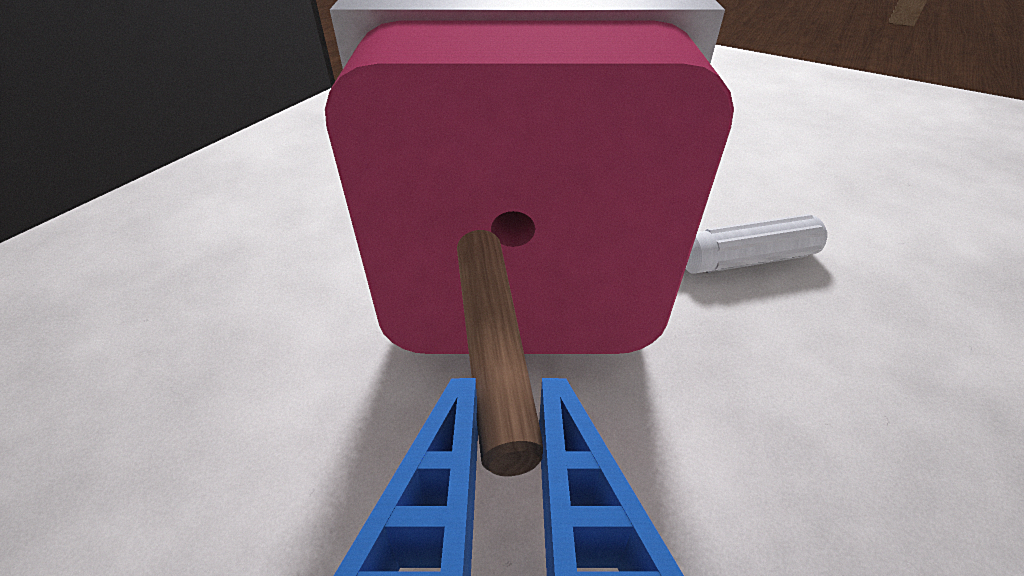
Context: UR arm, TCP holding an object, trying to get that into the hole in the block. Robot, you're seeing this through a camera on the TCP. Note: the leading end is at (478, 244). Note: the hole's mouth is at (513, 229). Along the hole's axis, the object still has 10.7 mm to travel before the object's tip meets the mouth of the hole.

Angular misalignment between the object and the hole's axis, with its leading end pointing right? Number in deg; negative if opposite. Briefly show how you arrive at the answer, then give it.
Leading end at (478, 244)
30 mm back along its center line: (496, 356)
If it were straight, that would be at (470, 357)
The difference has a component of 25.9 px right
At about 5.95 px/mm, that's 25.9 / 5.95 = 4.4 mm
Its back end leans asin(4.4 / 30) = 8° that way, so its leading end points left
Answer: -8

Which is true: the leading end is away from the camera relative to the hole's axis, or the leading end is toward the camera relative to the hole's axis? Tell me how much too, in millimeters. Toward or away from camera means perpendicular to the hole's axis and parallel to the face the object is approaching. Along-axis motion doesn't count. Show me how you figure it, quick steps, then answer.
Leading end at (478, 244), hole at (513, 229)
Gap along the axis ≈ 10.7 mm
Pushed straight in, it lands at (480, 214)
Its miss has a component of 13.6 px toward the camera
Scale that way ≈ 3.55 px/mm
Offset = 13.6 / 3.55 = 3.8 mm
Answer: toward, 3.8 mm
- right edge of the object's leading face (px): (495, 243)
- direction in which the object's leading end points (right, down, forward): [-0.15, -0.69, 0.71]
